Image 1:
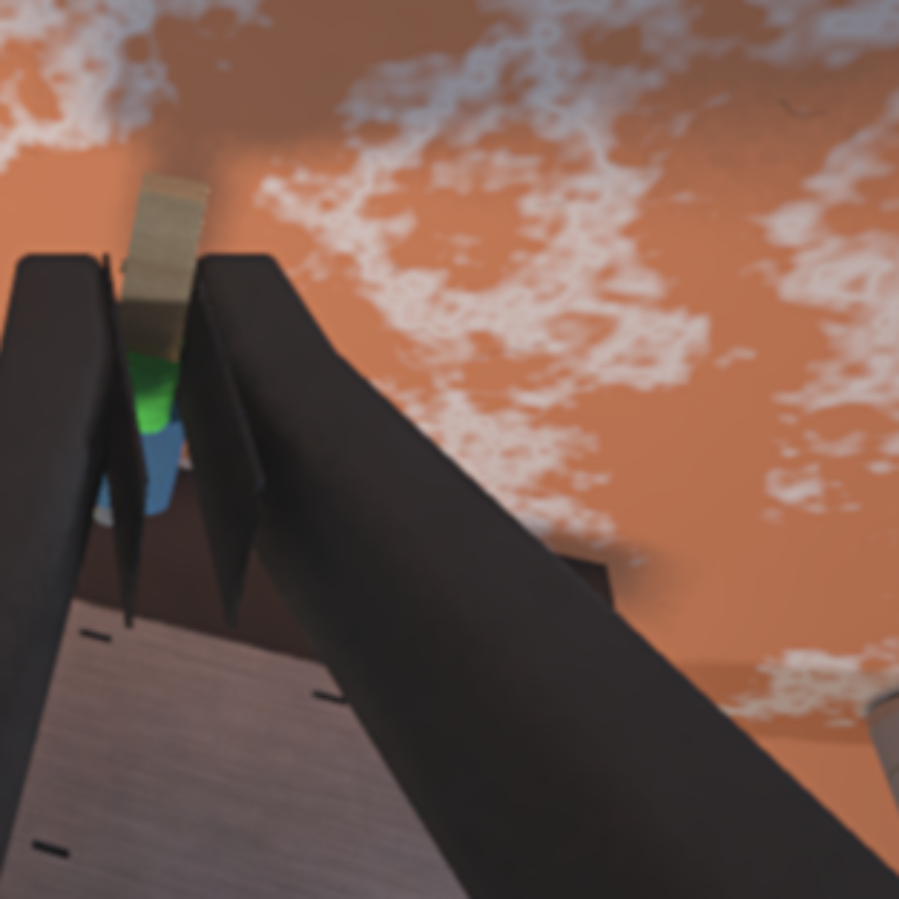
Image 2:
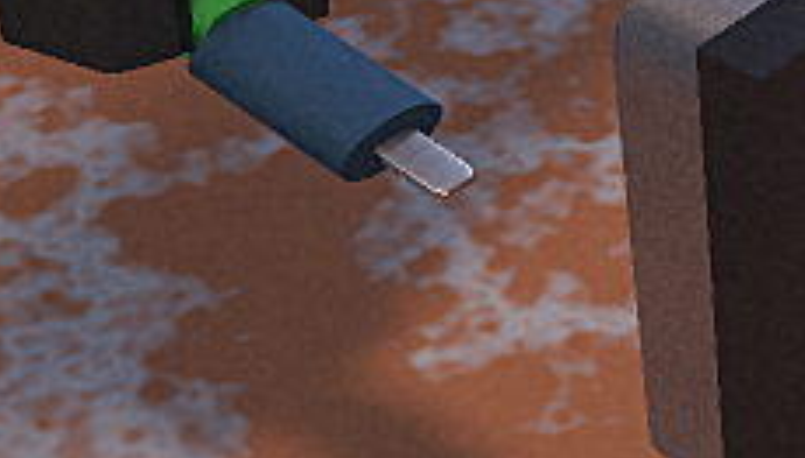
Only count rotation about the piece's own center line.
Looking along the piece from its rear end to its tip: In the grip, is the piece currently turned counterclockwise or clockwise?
clockwise

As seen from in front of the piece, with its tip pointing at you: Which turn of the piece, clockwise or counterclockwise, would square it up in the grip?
clockwise

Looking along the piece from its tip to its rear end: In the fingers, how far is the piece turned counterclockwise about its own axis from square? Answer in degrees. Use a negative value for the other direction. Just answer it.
+16
